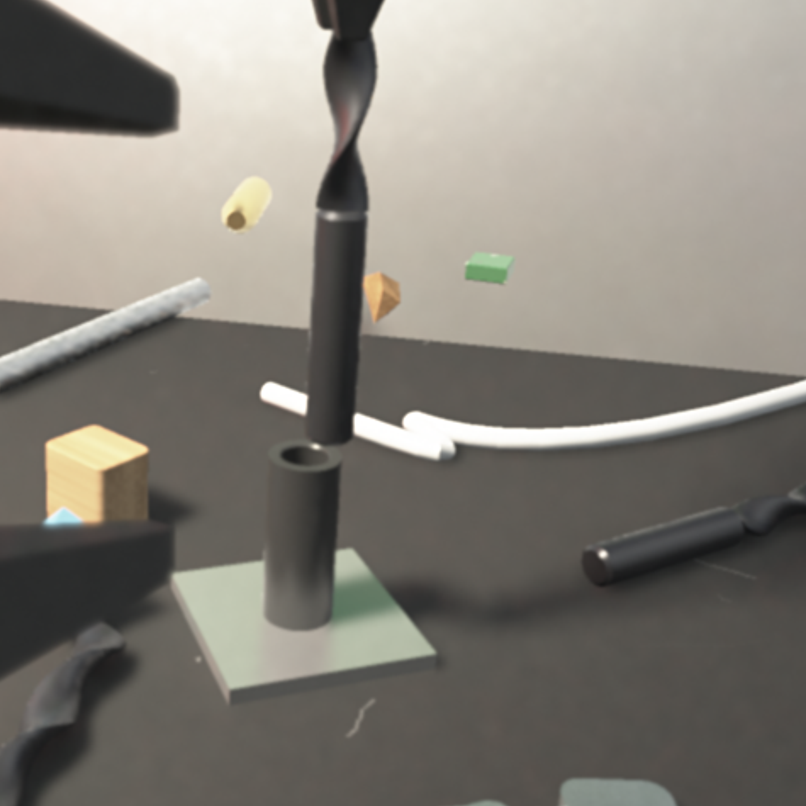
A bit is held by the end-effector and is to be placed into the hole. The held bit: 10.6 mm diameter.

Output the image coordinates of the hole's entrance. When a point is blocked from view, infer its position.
[305, 455]

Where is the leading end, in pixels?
[329, 438]

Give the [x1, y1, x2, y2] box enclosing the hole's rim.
[280, 444, 329, 465]

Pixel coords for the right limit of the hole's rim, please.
[329, 456]

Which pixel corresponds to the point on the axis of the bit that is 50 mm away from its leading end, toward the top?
[342, 206]

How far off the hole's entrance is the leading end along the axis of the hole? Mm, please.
9 mm

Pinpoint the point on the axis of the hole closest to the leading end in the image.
[307, 417]

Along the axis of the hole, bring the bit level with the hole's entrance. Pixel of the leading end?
[326, 476]

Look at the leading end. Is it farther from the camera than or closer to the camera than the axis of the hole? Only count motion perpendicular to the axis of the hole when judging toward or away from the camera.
closer

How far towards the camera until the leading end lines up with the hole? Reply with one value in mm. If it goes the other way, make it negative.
-10

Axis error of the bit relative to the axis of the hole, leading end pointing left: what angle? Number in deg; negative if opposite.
0

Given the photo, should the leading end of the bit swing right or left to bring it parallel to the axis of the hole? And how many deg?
0°
